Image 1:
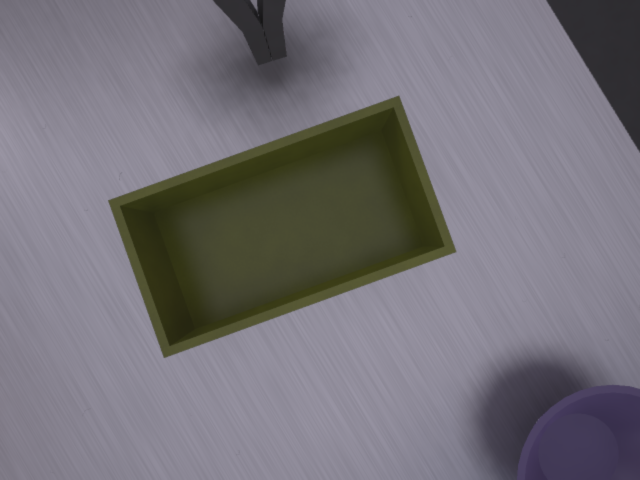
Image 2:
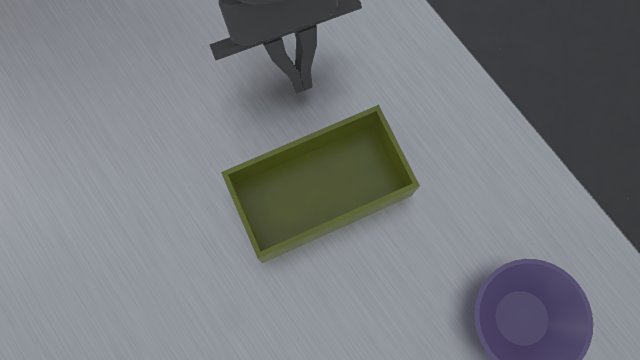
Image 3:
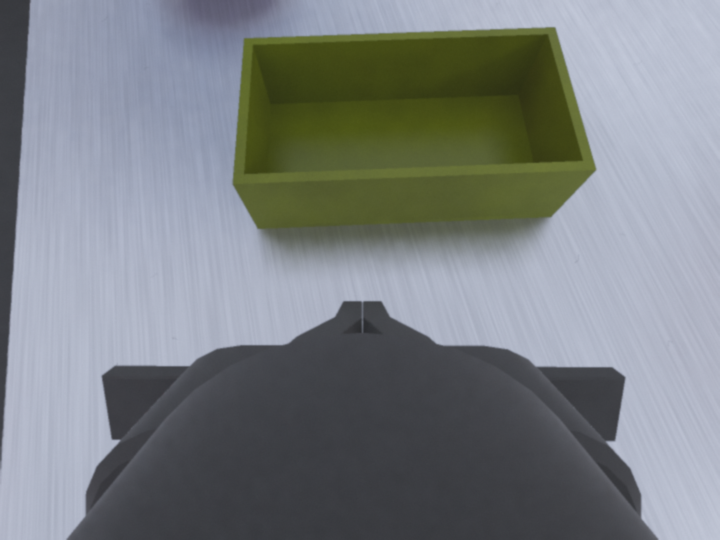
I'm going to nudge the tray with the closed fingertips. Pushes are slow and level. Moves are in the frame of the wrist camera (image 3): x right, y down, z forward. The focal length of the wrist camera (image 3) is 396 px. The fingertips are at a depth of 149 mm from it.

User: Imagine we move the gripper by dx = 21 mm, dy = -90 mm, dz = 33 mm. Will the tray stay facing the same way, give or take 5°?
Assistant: Yes

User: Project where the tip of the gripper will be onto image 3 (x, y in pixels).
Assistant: (407, 114)

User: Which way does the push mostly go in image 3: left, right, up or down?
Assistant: up
